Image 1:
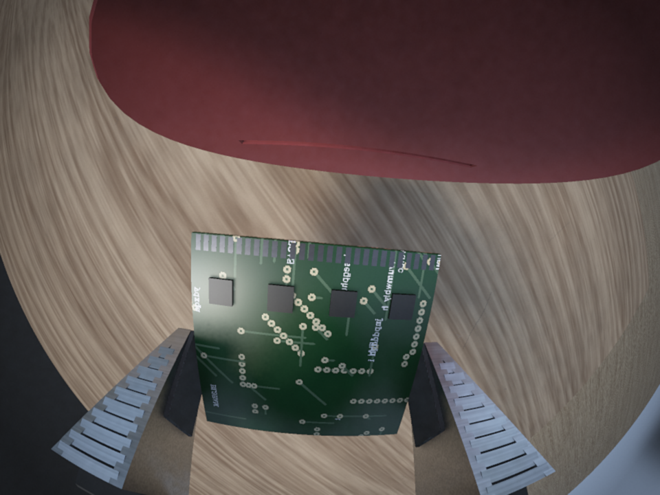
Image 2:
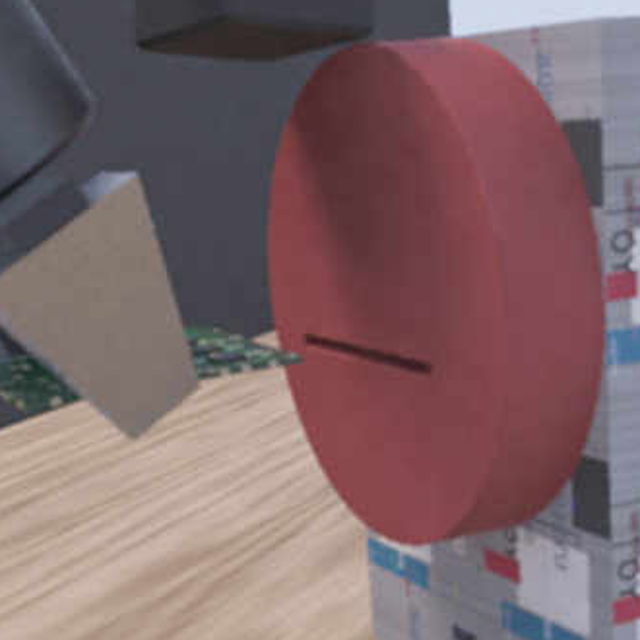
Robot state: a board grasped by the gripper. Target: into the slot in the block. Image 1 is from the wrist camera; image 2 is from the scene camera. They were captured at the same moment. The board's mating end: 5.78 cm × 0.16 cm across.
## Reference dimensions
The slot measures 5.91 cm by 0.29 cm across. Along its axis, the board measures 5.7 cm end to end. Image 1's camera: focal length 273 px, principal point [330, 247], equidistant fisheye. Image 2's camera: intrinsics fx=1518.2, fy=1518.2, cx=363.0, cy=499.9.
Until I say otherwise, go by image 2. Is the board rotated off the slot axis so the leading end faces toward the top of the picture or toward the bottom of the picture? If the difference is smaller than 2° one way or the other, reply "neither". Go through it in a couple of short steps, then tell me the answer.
Leading end at [249, 343]
50 mm back along its center line: [22, 380]
If it were straight, that would be at [22, 374]
The difference has a component of 6.1 px toward the bottom of the picture
At about 4.95 px/mm, that's 6.1 / 4.95 = 1.2 mm
Its rear end leans asin(1.2 / 50) = 1° that way, so its leading end points toward the top of the picture
Answer: neither
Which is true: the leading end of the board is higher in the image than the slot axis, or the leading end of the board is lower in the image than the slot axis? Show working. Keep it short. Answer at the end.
Leading end at [249, 343], slot at [363, 353]
Gap along the axis ≈ 22.5 mm
Pushed straight in, it lands at [341, 330]
Its miss has a component of 26.5 px toward the top of the picture
Scale that way ≈ 4.55 px/mm
Offset = 26.5 / 4.55 = 5.8 mm
Answer: higher
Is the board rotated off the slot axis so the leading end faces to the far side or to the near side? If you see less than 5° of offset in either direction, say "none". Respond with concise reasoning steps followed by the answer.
If it were straight, the board would be seen about 67° from end-on
It's seen about 69° from end-on
Its rear end leans 69 - 67 = 2° to the far side, so its leading end points to the near side
Answer: none
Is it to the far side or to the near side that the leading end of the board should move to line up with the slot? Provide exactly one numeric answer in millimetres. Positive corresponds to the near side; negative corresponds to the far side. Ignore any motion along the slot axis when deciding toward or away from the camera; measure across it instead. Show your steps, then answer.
Image 2: leading end at [249, 343], slot at [363, 353]
Image 1: leading end at [317, 242], slot at [365, 149]
Let g be the gap along the axis, d the offset away from image 2's camera, and s the offset downward in image 2
s ≈ -5.8 mm
In image 2 it looks 24.1 mm out along the axis: 0.89 g + 0.45 d = 24.1
In image 1 it looks -9.0 mm across the axis (right is positive): -1.0 d = -9.0
Solving: g = 22.5 mm, d = 9.0 mm
Answer: 9.0
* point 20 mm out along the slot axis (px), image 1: [359, 232]
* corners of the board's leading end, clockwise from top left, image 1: [194, 232], [197, 231], [435, 252], [437, 253]
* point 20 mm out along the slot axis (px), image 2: [279, 366]
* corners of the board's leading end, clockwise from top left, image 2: [203, 326], [300, 354], [301, 362], [204, 333]
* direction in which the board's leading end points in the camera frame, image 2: [0.89, -0.19, 0.40]
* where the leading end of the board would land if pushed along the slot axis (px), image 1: [324, 140]
